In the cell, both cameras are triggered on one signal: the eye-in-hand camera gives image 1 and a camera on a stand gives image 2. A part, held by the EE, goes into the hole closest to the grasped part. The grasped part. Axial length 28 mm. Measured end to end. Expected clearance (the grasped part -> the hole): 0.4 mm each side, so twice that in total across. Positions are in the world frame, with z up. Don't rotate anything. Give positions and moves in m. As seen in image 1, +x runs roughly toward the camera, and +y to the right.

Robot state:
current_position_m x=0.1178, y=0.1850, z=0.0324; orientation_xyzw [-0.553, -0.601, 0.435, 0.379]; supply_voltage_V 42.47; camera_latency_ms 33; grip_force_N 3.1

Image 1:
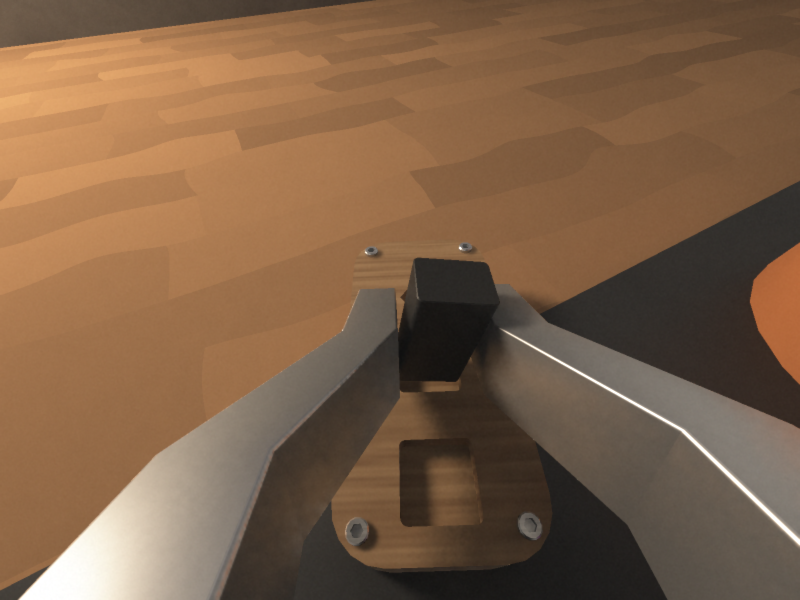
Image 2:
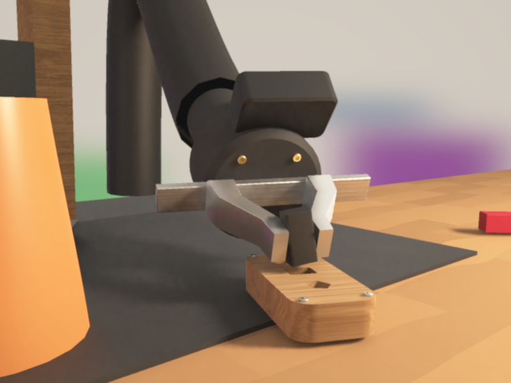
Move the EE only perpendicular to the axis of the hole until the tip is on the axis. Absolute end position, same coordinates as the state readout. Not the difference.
x=0.1175, y=0.1857, z=0.0324
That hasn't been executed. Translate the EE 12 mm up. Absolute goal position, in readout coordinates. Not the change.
x=0.1178, y=0.1850, z=0.0444
